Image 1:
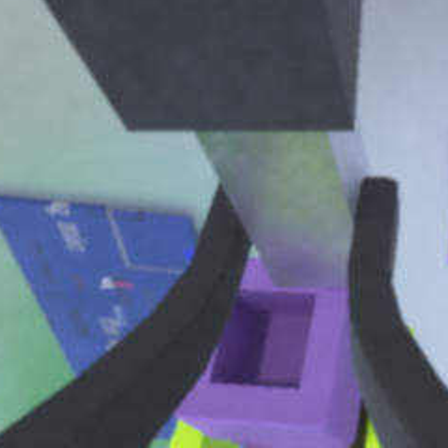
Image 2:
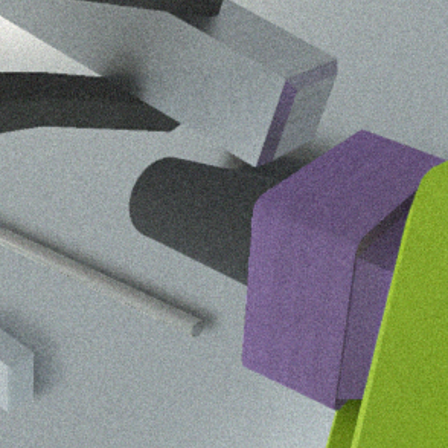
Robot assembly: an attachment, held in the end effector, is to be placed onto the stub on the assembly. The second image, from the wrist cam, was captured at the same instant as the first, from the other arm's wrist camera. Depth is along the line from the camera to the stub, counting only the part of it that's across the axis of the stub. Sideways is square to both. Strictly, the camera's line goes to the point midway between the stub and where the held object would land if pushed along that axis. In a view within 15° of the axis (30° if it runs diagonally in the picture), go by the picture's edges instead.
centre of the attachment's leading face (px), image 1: (263, 337)
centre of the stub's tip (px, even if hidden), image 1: (327, 244)
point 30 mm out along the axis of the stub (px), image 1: (349, 304)
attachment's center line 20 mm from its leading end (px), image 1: (308, 375)
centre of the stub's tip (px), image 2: (306, 116)
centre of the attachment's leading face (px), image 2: (305, 241)
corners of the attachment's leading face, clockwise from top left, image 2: (252, 198), (365, 124), (345, 274), (238, 371)
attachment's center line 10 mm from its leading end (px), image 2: (376, 272)
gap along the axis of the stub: 9.8 mm
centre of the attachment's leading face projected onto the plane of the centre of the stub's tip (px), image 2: (239, 202)
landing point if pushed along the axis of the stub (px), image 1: (251, 318)
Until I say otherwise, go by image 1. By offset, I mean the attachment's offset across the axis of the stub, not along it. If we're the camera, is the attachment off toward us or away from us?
toward us
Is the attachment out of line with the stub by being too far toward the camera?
Yes
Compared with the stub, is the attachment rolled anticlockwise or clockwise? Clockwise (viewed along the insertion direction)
anticlockwise
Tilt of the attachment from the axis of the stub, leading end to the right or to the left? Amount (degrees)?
left, 8°
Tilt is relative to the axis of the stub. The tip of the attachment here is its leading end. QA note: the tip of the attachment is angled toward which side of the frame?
Left
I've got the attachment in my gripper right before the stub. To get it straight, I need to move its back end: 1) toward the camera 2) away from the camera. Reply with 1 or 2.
2
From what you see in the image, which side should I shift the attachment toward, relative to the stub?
The right
